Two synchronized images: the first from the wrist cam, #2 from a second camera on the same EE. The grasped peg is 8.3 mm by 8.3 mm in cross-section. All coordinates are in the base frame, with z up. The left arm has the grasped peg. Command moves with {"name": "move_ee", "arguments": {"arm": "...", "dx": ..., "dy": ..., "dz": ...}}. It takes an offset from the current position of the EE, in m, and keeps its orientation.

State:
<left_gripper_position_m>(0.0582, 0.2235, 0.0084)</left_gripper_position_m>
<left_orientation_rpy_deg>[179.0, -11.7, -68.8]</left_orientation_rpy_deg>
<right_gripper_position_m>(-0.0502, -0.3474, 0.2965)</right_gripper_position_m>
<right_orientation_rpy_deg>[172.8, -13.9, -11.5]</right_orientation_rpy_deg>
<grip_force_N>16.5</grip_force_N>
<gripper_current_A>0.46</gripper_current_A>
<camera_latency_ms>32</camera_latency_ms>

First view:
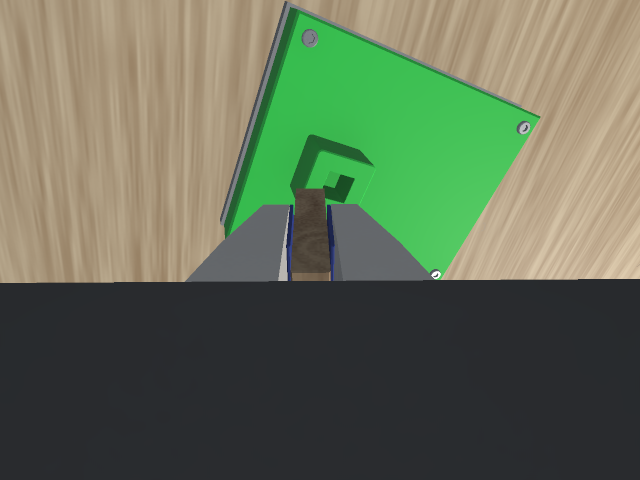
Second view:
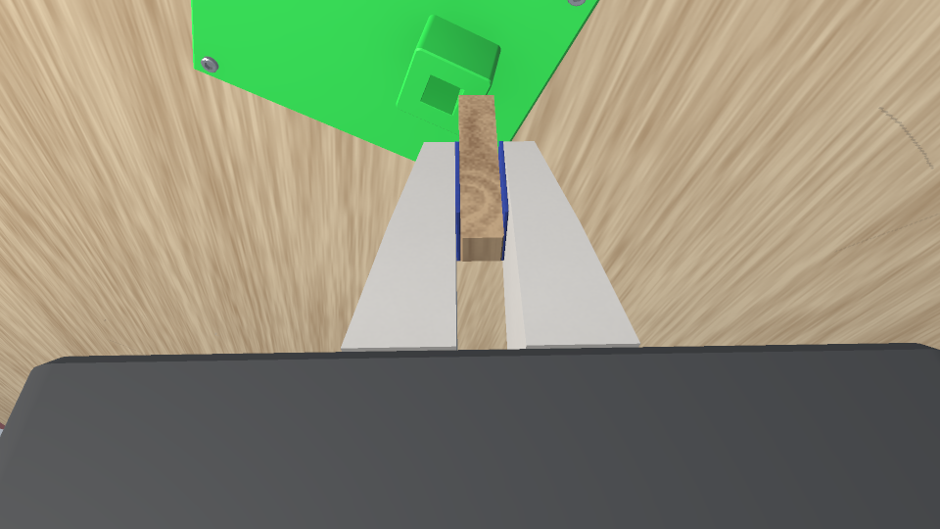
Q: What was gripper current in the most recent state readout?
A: 0.46 A

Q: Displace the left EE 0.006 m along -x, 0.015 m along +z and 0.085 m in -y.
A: {"name": "move_ee", "arguments": {"arm": "left", "dx": -0.0060, "dy": -0.0850, "dz": 0.0150}}
